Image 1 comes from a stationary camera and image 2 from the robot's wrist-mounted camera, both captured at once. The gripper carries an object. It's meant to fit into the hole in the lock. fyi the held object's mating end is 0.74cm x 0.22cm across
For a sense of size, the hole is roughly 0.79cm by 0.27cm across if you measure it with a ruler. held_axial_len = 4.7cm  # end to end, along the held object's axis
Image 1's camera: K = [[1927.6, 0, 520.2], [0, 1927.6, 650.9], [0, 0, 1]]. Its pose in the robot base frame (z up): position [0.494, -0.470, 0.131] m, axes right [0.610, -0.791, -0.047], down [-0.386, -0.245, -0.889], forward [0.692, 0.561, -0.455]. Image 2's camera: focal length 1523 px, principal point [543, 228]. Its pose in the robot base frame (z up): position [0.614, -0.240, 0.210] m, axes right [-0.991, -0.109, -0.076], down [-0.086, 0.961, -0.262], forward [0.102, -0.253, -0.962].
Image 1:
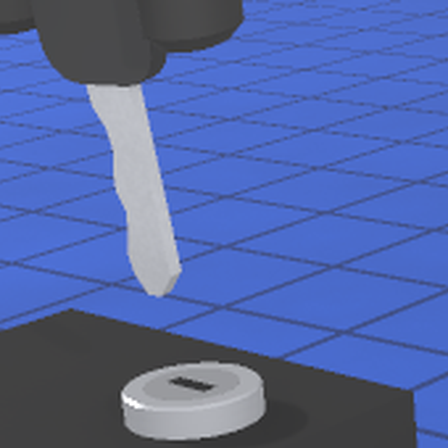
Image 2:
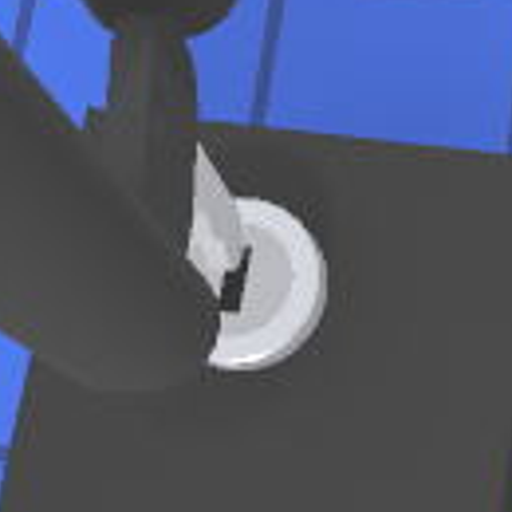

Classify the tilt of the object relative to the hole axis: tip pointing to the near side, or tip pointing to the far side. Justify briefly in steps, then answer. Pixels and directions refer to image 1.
If it were straight, the object would be seen about 74° from end-on
It's seen about 70° from end-on
Its rear end leans 74 - 70 = 4° to the near side, so its tip points to the far side
Answer: Far side
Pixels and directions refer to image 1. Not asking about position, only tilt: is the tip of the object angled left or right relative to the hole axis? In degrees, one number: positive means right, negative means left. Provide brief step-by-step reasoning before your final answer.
Tip at [160, 292]
30 mm back along its center line: [108, 68]
If it were straight, that would be at [129, 62]
The difference has a component of 20.7 px left
At about 8.02 px/mm, that's 20.7 / 8.02 = 2.6 mm
Its rear end leans asin(2.6 / 30) = 5° that way, so its tip points right
Answer: 5
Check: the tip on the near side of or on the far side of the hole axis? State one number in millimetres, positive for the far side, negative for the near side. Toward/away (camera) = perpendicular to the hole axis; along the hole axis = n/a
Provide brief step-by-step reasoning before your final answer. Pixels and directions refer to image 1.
Image 1: tip at [160, 292], hole at [191, 384]
Image 2: tip at [231, 249], hole at [234, 278]
Let g be the gap along the axis, d the offset away from image 1's camera, and s the offset to the right in image 1
s ≈ -2.6 mm
In image 1 it looks 12.5 mm out along the axis: 0.95 g + 0.32 d = 12.5
In image 2 it looks -2.1 mm across the axis (down is positive): 0.99 d - 0.13 s = -2.1
Solving: g = 14.0 mm, d = -2.5 mm
Answer: -2.5
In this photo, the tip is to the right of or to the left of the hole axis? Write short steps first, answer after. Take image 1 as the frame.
Tip at [160, 292], hole at [191, 384]
Gap along the axis ≈ 14.0 mm
Pushed straight in, it lands at [173, 392]
Its miss has a component of 18.8 px left
Scale that way ≈ 7.33 px/mm
Offset = 18.8 / 7.33 = 2.6 mm
Answer: Left
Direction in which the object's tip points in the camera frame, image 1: [0.12, 0.84, 0.53]
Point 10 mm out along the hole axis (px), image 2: [209, 257]
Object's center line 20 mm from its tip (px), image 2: [195, 198]
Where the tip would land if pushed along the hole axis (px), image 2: [264, 280]
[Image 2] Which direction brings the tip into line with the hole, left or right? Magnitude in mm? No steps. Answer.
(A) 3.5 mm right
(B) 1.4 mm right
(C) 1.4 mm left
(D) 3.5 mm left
D
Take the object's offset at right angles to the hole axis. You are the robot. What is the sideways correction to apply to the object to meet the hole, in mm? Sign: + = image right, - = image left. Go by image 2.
-3.5 mm
